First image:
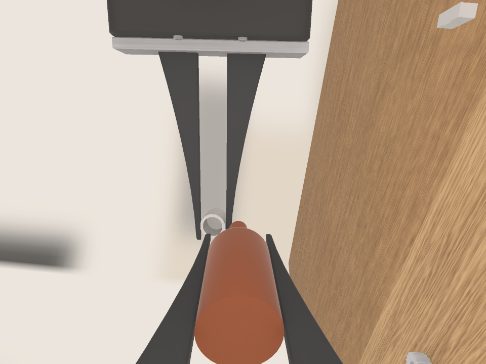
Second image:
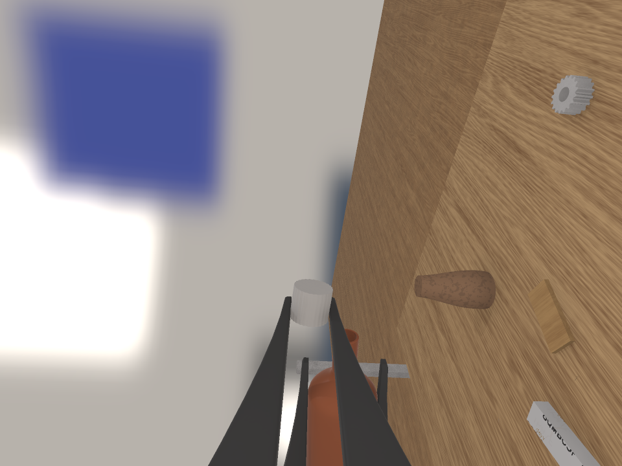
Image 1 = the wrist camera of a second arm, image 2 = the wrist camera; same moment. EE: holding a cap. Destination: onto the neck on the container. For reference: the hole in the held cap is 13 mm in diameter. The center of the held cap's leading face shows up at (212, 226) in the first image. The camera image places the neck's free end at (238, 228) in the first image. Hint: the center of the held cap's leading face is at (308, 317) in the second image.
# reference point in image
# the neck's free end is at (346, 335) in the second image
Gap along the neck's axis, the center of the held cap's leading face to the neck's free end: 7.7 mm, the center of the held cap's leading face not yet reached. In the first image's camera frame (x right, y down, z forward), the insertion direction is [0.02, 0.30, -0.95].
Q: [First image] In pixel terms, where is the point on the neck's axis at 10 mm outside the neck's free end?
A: (238, 222)
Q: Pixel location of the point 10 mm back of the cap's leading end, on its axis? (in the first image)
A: (215, 221)
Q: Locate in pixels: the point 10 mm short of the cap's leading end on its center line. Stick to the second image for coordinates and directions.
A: (312, 296)
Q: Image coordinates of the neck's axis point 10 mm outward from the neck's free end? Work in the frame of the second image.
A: (347, 316)
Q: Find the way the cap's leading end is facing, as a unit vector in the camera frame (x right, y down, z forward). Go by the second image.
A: [-0.14, 0.96, 0.25]
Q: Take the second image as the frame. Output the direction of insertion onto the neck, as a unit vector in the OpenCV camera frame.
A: [-0.02, 0.93, 0.36]
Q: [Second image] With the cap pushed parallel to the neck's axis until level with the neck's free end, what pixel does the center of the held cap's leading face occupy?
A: (308, 332)
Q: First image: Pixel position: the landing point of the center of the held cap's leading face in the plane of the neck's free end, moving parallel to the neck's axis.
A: (211, 231)
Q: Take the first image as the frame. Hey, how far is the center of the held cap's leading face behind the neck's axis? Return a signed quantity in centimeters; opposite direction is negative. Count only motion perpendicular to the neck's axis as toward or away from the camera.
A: +0.3
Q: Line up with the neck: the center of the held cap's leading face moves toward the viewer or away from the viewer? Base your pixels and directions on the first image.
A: toward
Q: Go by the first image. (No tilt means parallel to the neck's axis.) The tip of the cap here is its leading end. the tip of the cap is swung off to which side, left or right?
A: left
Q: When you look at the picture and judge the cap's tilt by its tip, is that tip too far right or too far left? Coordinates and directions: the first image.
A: The tip is too far left.
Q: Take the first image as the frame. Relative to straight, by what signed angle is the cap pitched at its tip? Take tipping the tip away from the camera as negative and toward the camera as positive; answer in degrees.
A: +6°
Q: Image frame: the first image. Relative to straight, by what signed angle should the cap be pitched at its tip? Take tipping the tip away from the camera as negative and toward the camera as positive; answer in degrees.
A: -6°
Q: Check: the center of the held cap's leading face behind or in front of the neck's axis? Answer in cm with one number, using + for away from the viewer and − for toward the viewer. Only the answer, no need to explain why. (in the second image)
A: +0.1
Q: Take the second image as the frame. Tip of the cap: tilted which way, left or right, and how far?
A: 7° to the left
